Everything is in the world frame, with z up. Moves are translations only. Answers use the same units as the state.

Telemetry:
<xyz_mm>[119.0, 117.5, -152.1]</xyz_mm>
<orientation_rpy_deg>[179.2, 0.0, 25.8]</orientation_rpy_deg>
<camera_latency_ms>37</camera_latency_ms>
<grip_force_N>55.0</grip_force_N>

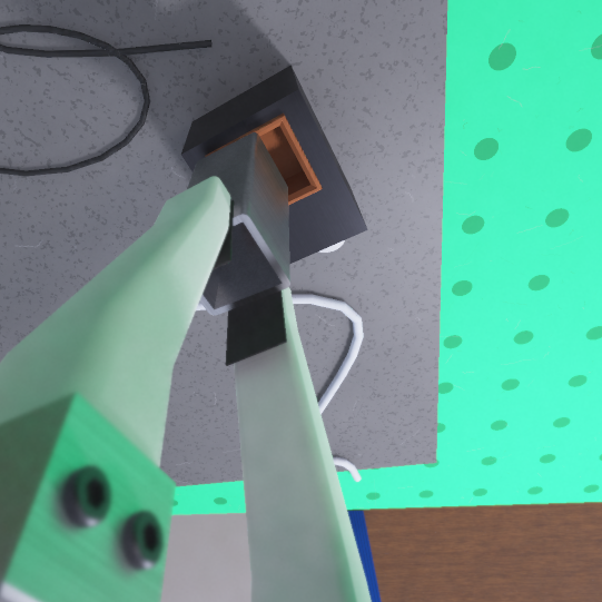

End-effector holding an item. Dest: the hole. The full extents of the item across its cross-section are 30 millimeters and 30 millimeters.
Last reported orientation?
[179.2, 0.0, 25.8]

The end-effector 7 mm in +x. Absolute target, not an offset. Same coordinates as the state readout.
[126.0, 117.5, -152.1]
